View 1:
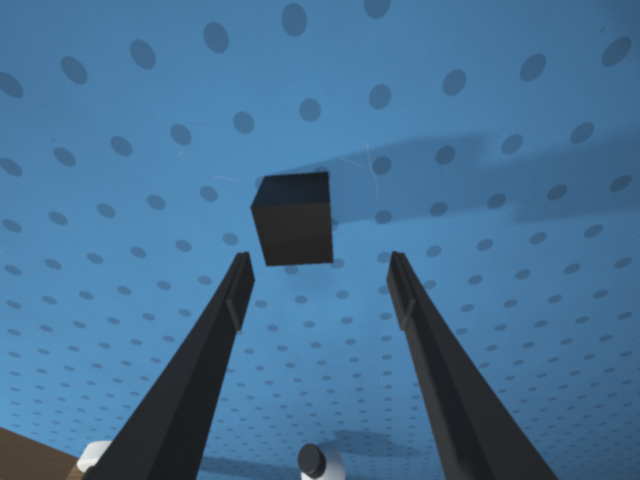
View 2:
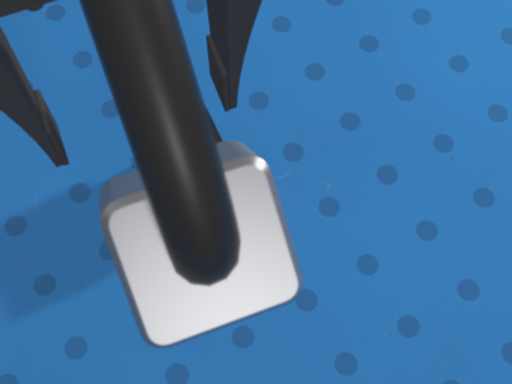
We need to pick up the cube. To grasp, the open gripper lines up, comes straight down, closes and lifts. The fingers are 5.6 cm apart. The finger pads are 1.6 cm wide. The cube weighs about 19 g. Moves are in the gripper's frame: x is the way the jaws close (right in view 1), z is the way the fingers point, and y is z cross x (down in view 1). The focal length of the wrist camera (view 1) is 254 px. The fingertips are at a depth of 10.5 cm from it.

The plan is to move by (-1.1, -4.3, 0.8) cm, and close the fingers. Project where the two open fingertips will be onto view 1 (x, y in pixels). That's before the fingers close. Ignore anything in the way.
(205, 153) and (372, 153)

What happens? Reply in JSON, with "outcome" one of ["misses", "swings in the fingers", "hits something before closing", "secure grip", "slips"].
{"outcome": "misses"}

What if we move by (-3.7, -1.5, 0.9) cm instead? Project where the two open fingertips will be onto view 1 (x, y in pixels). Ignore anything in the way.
(160, 223) and (298, 223)
